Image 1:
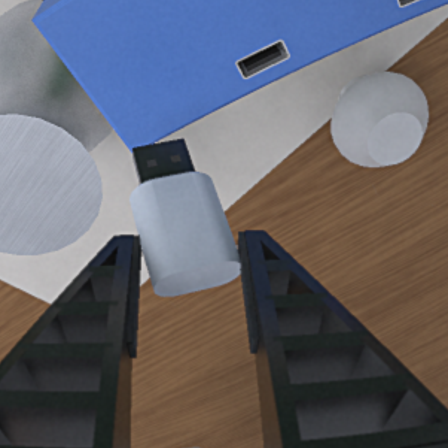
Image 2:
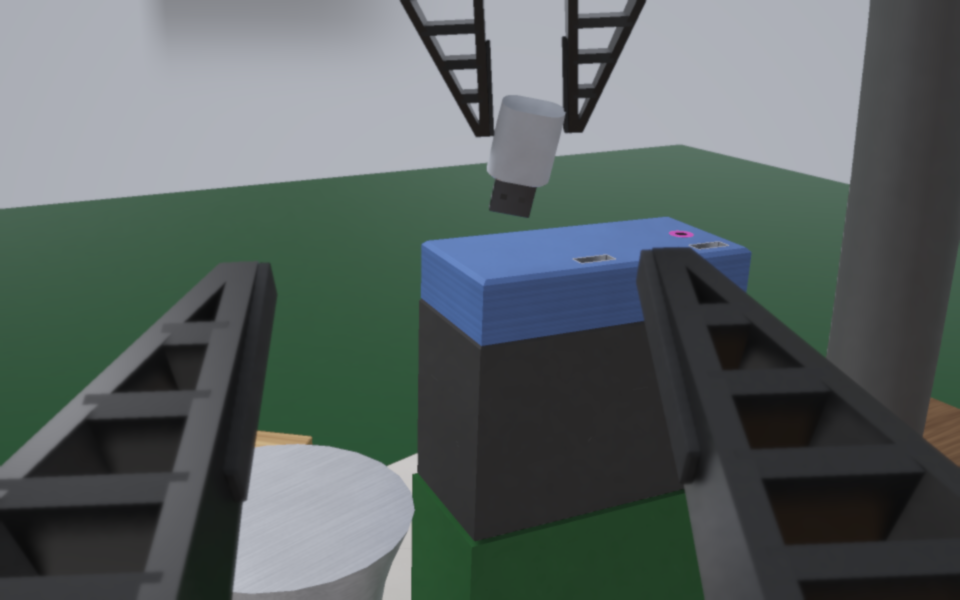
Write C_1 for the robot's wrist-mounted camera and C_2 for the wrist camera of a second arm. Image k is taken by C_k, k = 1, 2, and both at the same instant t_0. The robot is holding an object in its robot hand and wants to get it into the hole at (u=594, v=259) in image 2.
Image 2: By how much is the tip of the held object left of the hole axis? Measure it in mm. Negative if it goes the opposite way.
26.5

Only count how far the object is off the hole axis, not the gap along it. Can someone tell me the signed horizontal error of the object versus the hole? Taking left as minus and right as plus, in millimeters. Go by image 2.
-26.5 mm

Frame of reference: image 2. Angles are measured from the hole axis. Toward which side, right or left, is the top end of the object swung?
right

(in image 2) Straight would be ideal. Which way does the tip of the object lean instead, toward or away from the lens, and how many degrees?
Away from the lens, 17°

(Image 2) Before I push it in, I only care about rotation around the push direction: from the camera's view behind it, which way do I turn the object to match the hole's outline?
Counterclockwise

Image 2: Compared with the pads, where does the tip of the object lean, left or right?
Left

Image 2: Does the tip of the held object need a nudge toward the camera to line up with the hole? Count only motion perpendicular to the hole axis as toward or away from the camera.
No
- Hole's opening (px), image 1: (262,59)
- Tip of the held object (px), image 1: (158,148)
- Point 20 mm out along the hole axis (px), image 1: (283,93)
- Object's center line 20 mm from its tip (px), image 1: (180,220)
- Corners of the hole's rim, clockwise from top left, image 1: (236,62), (281,40), (288,56), (244,78)
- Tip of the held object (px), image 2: (509,211)
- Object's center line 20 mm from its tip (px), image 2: (523,151)
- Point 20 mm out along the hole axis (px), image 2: (598,196)
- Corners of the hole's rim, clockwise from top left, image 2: (573,258), (606,254), (615,259), (581,263)
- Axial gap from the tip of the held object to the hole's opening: 17.7 mm
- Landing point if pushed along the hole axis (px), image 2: (506,268)
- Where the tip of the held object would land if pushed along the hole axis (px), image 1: (154,112)
